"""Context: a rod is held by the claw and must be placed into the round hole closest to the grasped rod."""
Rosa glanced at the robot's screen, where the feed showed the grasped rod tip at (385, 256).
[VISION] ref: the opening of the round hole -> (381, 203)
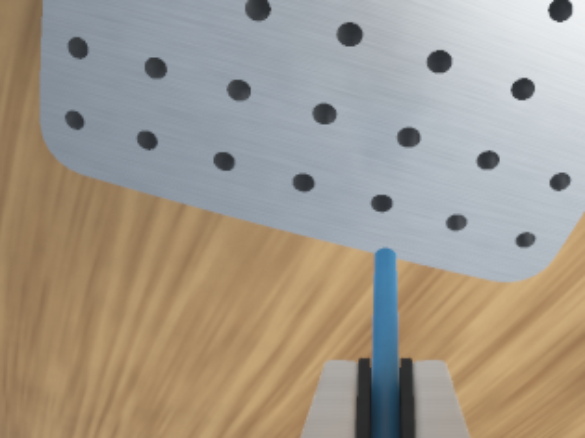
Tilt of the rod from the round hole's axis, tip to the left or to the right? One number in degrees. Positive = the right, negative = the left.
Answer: 0
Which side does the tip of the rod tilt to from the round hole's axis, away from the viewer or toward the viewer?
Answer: Away
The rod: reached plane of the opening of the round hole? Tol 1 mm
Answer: No
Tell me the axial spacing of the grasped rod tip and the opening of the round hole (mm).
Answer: 17.5 mm
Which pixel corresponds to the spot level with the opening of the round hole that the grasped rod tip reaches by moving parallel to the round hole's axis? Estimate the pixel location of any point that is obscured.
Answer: (385, 204)
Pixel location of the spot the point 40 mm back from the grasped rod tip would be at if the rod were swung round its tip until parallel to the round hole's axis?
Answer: (384, 423)
